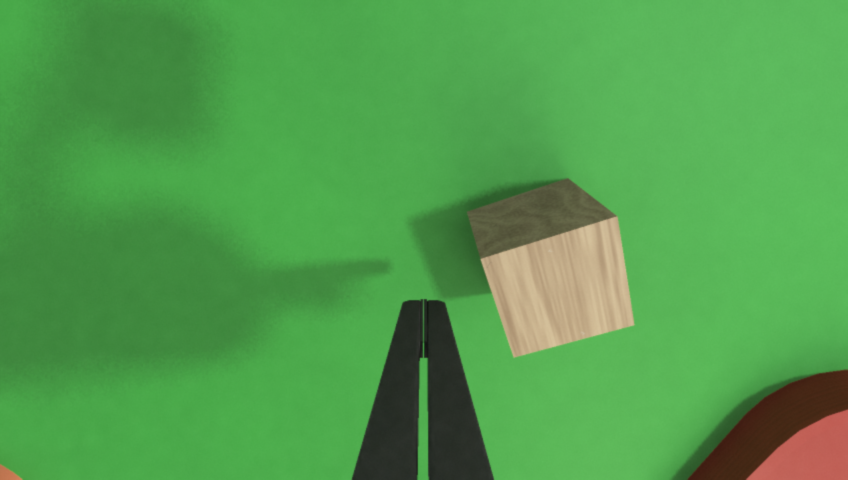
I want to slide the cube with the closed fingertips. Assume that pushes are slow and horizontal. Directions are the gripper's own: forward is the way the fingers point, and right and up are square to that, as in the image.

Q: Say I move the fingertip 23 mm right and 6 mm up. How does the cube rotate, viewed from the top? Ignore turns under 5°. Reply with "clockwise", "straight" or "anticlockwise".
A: straight

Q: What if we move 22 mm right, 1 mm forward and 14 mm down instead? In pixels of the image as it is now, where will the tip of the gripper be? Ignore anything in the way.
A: (498, 342)

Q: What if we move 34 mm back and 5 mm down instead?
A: (423, 424)

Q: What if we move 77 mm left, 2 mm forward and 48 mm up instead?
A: (93, 126)
